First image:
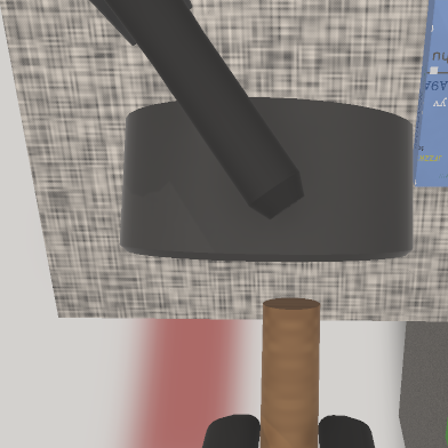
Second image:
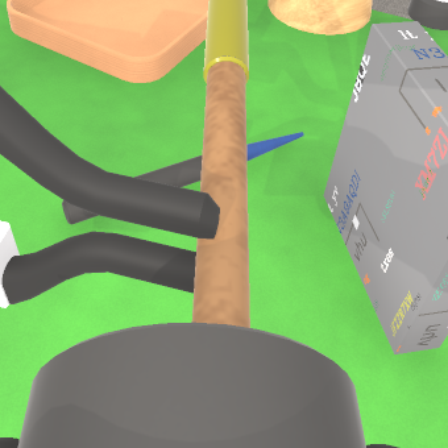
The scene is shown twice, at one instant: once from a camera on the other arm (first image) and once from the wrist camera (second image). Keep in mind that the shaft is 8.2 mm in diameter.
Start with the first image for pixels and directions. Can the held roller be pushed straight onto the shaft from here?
No. Swing the held roller's back end 2 deg nearer to the camera, pivoting on its leading end. Shift the held roller 3 mm to the right and 3 mm further from the camera. Then guide it straight on.
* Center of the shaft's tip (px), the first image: (291, 303)
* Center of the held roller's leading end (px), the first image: (269, 249)
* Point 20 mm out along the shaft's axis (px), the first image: (294, 164)
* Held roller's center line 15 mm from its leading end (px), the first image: (271, 141)
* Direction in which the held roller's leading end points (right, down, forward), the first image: [-0.02, 1.00, -0.09]
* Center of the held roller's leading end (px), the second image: (193, 400)
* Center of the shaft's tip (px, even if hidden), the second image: (220, 352)
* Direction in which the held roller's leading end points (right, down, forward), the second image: [0.01, -0.68, 0.74]
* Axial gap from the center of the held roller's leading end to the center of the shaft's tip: 8 mm
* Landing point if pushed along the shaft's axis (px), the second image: (196, 339)
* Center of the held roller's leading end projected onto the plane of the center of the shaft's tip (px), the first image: (267, 307)
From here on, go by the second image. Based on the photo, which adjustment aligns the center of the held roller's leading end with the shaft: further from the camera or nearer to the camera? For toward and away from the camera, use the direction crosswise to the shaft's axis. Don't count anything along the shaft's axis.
Further
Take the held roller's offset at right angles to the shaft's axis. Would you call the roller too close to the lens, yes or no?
Yes
